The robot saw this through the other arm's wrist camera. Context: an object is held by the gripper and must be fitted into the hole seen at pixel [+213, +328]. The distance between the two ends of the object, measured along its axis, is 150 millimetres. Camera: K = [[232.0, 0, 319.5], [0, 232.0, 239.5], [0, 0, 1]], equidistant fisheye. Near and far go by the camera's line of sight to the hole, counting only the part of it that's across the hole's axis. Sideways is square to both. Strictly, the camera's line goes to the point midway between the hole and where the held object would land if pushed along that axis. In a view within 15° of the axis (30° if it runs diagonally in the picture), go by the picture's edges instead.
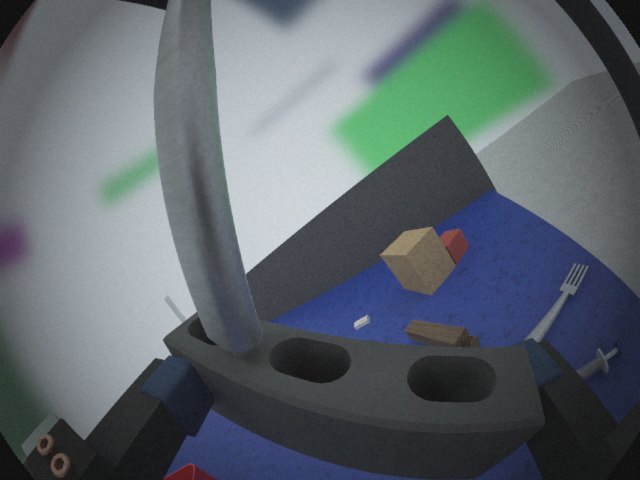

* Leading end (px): (238, 346)
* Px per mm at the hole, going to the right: 3.5
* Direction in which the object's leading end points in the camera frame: [0.11, 0.95, 0.30]

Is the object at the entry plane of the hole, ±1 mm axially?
Yes
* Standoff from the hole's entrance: 0.4 mm
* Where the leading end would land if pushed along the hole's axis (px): (238, 347)

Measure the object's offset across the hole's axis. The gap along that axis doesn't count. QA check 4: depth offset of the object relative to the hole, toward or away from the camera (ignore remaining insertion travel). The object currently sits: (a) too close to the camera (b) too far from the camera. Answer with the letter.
a

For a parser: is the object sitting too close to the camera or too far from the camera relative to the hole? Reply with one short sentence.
It is too close to the camera.

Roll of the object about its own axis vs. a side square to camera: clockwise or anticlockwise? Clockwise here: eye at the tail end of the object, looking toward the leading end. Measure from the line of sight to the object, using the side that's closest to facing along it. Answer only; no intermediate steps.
Anticlockwise

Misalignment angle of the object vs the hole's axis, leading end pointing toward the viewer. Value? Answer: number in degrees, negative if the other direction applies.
1

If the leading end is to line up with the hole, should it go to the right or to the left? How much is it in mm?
4.0 mm left

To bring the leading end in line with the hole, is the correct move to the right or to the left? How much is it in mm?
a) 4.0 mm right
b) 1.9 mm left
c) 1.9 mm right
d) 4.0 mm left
d

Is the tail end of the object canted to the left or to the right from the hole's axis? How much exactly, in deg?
1° right
